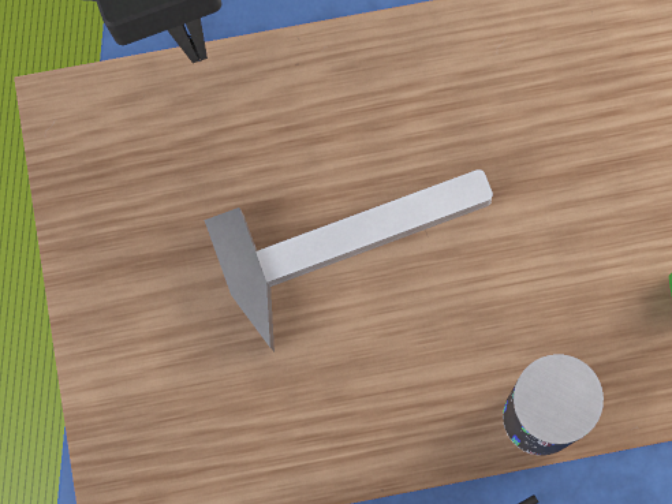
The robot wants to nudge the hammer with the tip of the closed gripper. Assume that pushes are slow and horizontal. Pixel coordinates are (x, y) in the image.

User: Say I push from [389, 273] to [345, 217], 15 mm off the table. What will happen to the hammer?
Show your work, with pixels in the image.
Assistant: In the image, it goes mostly up.
The center of mass is at [256, 266].
The push's line passes right of the center of mass.
Pushing up, right of the center of mass, turns it counterclockwise.
Answer: It slides, and turns counterclockwise by about 20° (seen from above).
